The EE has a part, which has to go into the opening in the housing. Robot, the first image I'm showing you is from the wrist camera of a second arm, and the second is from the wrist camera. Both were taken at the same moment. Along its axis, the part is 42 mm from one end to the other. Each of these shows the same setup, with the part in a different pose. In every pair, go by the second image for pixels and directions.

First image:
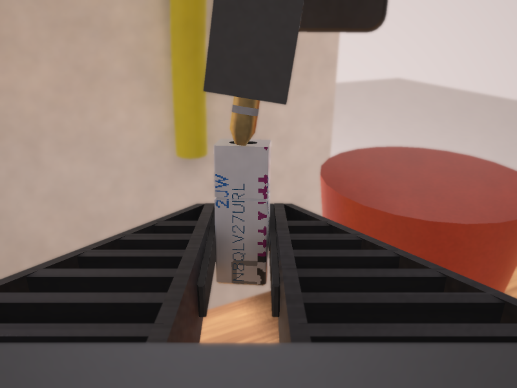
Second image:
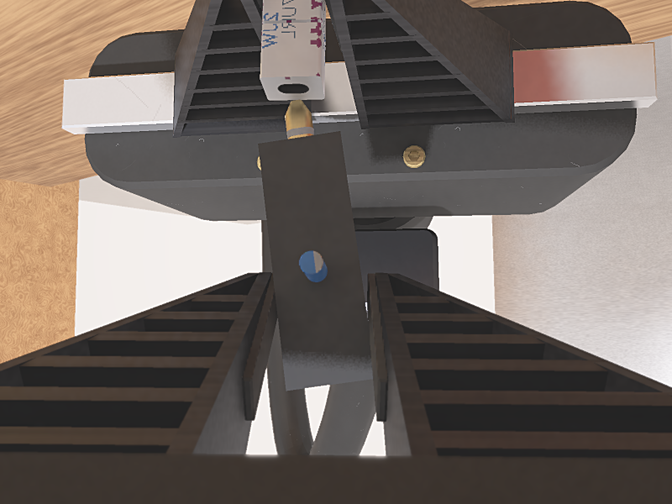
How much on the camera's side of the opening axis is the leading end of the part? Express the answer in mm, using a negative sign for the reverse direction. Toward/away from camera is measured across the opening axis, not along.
-3.5
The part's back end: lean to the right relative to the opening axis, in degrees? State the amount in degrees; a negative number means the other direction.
8.1
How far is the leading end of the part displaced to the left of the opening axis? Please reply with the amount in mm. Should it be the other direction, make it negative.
-0.5
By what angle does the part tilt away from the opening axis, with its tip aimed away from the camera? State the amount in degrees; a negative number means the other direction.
0.8
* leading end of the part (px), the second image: (296, 101)
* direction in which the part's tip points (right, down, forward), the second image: [-0.13, -0.97, 0.21]

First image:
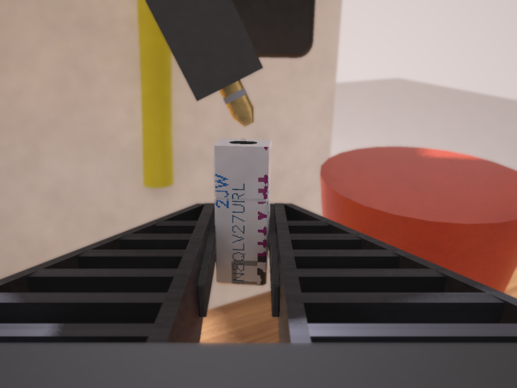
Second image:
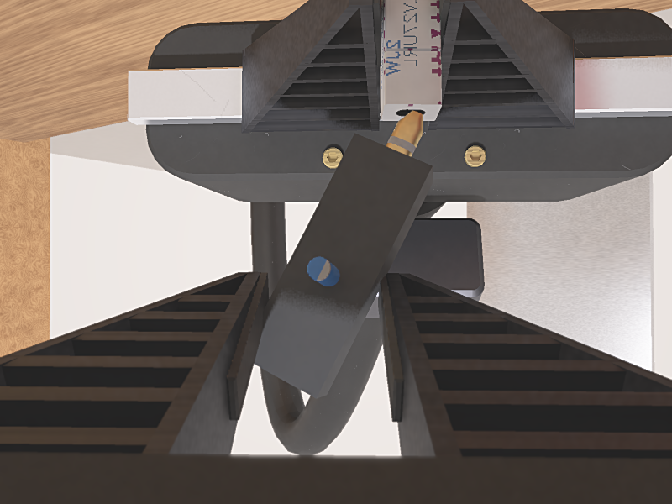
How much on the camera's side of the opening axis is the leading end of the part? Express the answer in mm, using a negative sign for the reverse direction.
5.6
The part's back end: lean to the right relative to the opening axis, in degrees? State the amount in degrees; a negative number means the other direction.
-26.5
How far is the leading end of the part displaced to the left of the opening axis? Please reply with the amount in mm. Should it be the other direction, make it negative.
-1.0
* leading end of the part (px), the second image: (417, 113)
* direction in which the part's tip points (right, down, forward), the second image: [0.45, -0.89, 0.08]

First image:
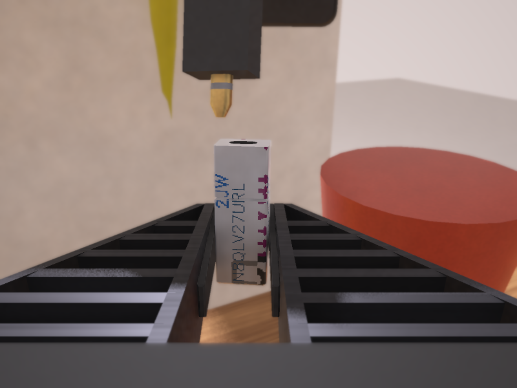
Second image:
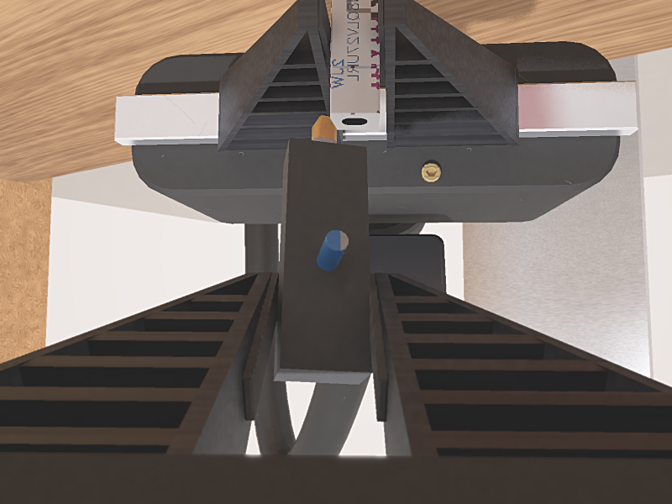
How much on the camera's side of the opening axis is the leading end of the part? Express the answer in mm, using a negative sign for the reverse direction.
8.2
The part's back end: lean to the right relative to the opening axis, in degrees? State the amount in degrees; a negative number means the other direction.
0.5
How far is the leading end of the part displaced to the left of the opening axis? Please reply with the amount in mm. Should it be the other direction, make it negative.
5.1
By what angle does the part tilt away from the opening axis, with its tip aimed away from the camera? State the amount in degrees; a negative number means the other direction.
12.7
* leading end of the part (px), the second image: (324, 117)
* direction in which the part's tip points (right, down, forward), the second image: [0.00, -0.91, 0.42]

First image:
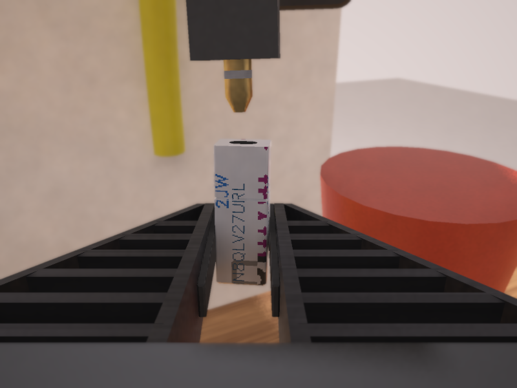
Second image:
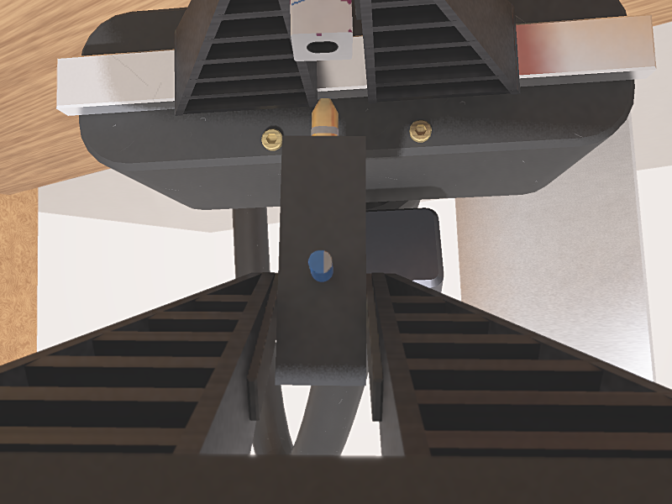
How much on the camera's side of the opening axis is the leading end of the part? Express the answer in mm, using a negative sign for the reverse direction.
-5.6
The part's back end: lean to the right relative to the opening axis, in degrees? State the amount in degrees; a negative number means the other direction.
-2.2
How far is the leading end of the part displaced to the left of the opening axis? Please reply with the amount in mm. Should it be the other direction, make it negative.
-0.2
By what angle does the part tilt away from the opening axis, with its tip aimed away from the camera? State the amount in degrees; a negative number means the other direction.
-0.6
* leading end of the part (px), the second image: (325, 100)
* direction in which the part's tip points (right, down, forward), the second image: [0.01, -0.98, 0.20]
